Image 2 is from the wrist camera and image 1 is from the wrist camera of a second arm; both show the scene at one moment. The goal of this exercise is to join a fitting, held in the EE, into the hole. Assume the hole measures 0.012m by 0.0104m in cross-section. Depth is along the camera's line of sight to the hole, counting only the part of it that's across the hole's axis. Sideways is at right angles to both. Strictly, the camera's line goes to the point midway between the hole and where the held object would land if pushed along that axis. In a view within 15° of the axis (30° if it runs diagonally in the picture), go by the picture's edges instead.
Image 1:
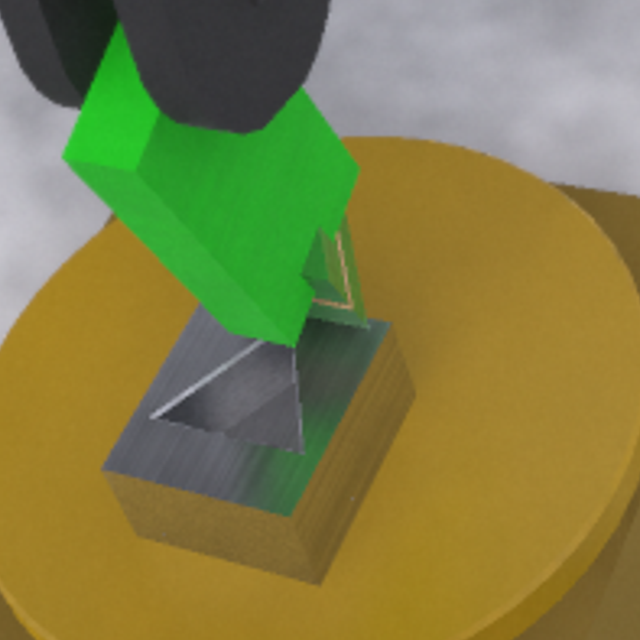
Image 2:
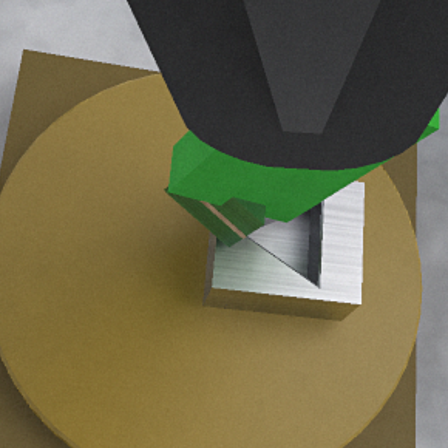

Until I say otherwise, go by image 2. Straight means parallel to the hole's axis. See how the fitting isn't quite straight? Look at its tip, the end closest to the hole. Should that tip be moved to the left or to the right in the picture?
Right
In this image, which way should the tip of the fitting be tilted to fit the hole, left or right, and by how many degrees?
Right, 15 degrees
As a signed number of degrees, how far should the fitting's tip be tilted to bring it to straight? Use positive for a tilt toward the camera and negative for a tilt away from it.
-7°
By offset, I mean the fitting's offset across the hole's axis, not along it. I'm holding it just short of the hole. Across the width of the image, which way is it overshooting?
To the left.
